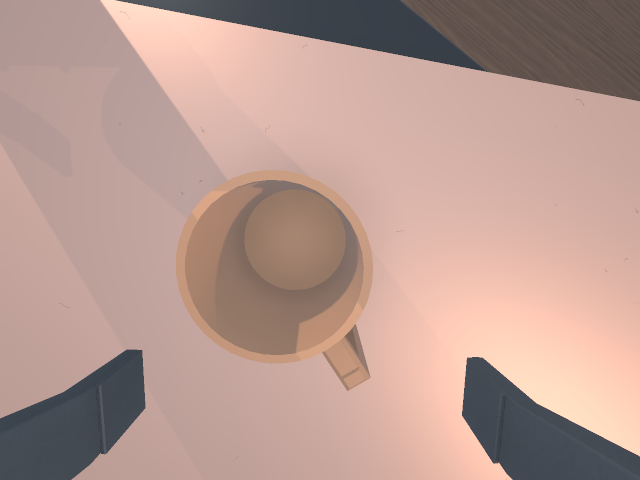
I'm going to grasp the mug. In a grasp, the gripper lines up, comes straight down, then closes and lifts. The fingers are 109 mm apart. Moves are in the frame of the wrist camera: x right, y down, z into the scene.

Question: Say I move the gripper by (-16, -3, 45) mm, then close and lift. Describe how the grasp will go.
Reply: It's held firmly, and lifts cleanly.
